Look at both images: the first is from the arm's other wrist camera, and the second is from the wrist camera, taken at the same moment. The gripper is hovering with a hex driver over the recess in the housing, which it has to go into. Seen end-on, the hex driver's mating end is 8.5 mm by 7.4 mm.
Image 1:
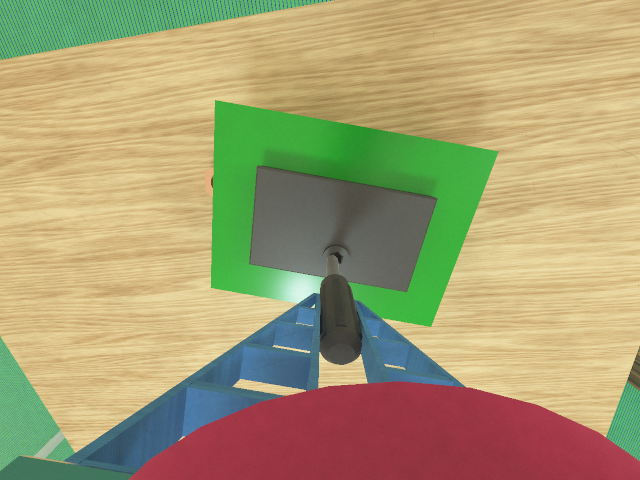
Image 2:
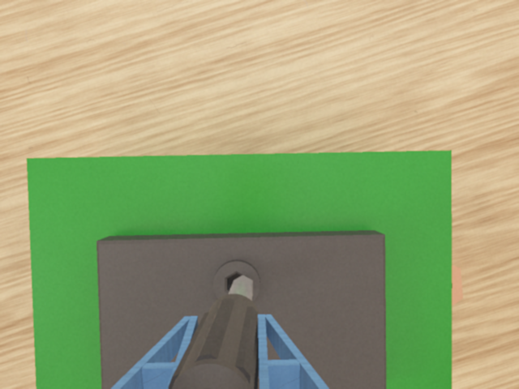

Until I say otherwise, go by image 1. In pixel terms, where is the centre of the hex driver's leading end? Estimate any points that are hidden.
(331, 259)
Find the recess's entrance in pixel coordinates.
(335, 258)
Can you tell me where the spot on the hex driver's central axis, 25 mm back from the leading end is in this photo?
(333, 276)
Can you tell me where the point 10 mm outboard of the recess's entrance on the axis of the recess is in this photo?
(335, 264)
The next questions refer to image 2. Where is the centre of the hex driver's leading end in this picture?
(243, 285)
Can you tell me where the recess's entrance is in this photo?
(236, 284)
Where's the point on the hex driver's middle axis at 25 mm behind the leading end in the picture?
(237, 305)
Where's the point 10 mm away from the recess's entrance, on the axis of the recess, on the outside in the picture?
(235, 291)
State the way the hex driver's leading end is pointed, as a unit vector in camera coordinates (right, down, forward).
[0.03, -0.03, 1.00]
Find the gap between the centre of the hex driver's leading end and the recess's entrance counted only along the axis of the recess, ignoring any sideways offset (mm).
2.5
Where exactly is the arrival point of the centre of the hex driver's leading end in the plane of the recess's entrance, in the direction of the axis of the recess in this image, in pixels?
(243, 283)
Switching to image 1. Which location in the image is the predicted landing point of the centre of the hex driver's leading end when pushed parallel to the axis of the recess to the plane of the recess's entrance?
(331, 258)
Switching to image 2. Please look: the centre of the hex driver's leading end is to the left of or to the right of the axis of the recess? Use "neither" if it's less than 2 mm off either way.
Right
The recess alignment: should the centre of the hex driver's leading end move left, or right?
Left
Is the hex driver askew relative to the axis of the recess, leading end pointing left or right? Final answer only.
Right
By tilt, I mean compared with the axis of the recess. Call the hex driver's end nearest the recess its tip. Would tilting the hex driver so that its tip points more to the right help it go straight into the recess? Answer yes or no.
no
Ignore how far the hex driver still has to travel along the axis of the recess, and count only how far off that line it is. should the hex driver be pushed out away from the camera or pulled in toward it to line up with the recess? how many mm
pushed out away from the camera, 0.7 mm
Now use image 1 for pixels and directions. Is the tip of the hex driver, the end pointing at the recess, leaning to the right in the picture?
No
